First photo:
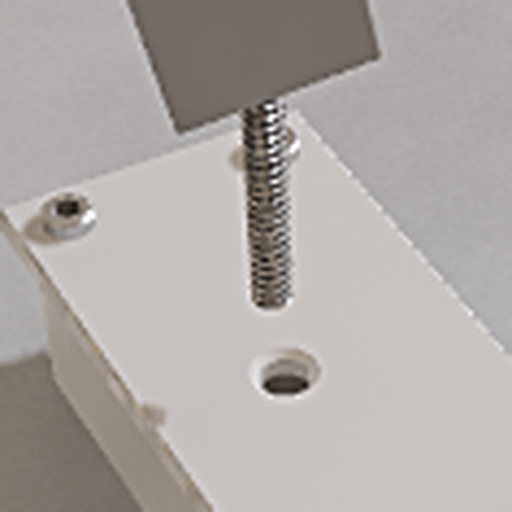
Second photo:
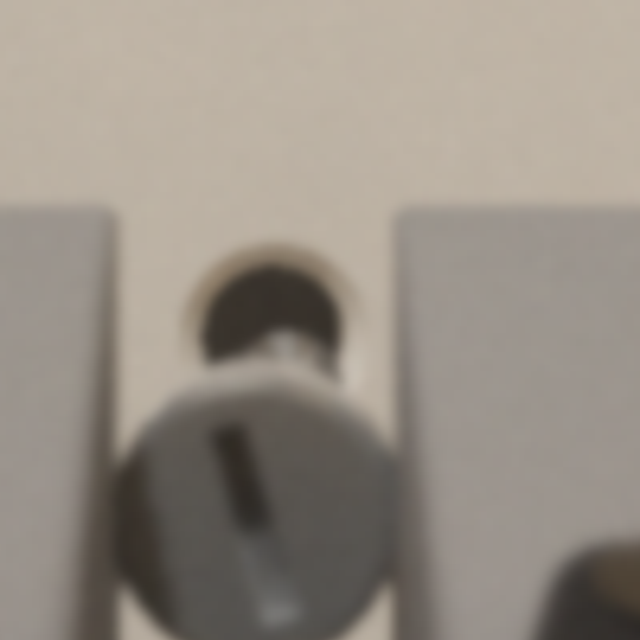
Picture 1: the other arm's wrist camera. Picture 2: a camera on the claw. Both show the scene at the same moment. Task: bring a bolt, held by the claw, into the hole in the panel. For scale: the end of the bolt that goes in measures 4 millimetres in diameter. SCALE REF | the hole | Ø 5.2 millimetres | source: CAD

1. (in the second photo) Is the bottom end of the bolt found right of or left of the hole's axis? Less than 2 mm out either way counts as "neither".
neither

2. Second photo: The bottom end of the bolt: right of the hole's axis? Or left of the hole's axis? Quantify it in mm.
0 mm

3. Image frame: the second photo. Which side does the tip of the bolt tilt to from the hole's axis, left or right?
Right

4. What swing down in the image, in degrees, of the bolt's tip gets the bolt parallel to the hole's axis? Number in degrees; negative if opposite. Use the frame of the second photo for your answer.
0

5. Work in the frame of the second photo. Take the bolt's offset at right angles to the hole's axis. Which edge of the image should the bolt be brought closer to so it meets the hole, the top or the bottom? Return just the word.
top

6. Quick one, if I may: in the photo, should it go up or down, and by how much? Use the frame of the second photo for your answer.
Up, 1 mm
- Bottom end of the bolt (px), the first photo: [272, 299]
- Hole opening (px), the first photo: [284, 371]
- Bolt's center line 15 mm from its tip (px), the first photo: [264, 143]
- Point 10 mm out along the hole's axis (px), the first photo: [281, 282]
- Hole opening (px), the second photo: [274, 339]
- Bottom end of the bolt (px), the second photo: [288, 391]
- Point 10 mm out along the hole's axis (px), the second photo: [289, 368]
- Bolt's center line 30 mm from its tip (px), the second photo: [257, 510]
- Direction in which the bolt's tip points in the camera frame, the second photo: [0.03, 0.07, 1.00]
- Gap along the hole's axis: 8 mm
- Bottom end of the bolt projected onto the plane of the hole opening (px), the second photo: [275, 366]
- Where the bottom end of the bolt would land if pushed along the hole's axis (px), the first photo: [275, 373]
